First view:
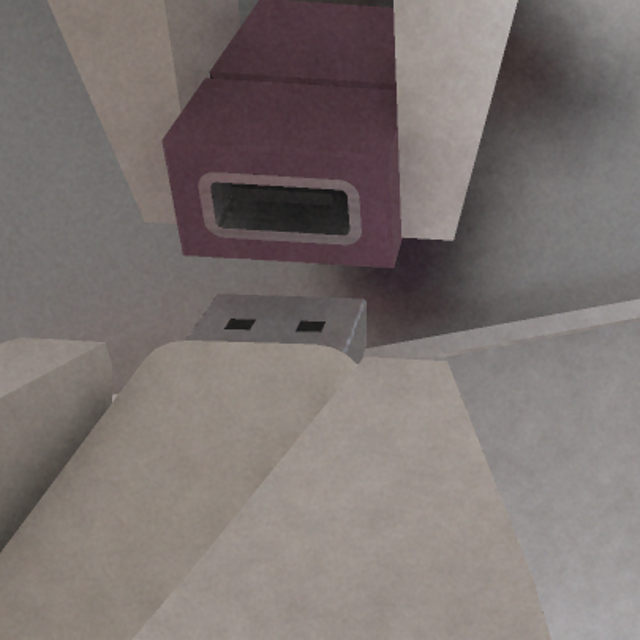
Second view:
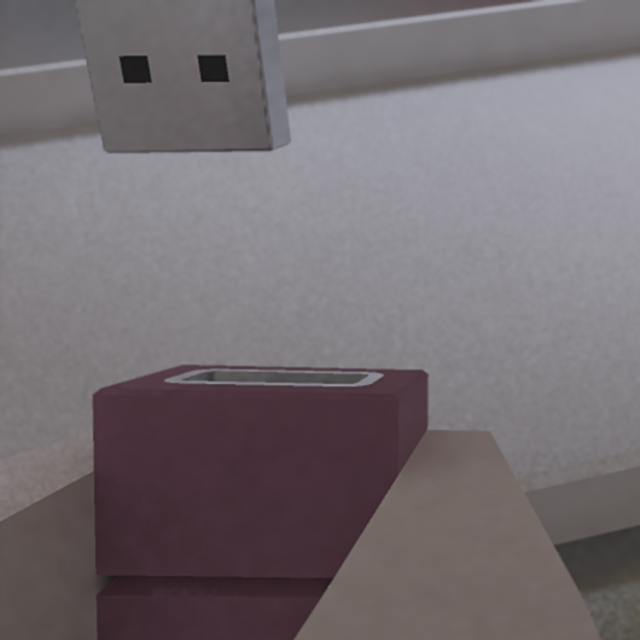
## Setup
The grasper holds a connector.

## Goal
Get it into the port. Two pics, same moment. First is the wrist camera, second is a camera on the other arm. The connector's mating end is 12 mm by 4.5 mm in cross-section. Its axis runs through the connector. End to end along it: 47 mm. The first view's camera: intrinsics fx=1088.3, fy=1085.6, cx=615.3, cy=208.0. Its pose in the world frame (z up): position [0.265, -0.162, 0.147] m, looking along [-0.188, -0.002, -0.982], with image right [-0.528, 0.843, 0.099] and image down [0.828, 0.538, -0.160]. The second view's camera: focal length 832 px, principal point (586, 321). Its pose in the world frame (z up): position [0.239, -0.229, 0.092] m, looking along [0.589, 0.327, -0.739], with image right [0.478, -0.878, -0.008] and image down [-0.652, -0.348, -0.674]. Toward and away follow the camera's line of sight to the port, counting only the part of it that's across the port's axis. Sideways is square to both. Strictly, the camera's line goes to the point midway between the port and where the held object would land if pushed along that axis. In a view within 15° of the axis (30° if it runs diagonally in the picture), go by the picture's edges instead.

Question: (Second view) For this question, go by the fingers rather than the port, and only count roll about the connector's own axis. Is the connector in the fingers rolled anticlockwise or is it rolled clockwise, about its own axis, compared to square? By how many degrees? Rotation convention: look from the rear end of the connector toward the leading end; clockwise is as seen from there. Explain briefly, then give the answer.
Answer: Across its leading end, its midline runs from (118, 150) to (283, 147)
Square in the fingers, that would run from (118, 150) to (283, 147)
So it's rolled about 0°
Final answer: 0 deg

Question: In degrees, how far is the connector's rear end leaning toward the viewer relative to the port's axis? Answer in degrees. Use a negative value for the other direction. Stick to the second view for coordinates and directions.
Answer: 13

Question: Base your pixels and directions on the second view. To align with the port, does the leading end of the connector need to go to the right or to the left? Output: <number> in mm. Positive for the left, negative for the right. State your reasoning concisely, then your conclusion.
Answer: Leading end at (201, 148), port at (278, 377)
Gap along the axis ≈ 17.0 mm
Pushed straight in, it lands at (203, 377)
Its miss has a component of 75.6 px to the left
Scale that way ≈ 14.32 px/mm
Offset = 75.6 / 14.32 = 5.3 mm
Final answer: -5.3

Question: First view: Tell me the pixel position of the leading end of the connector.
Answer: (292, 320)

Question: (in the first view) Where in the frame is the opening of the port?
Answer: (281, 209)

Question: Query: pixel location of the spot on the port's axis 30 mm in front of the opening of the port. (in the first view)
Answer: (174, 439)

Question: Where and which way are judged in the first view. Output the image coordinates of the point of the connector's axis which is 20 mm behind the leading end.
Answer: (225, 453)

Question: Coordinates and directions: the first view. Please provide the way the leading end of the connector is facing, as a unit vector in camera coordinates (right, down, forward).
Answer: [-0.06, -0.34, 0.94]

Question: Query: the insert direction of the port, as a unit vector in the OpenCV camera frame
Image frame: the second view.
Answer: [-0.03, 1.00, 0.08]

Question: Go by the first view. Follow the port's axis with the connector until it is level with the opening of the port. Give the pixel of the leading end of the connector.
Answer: (337, 205)

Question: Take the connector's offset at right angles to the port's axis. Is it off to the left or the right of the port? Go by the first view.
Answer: right
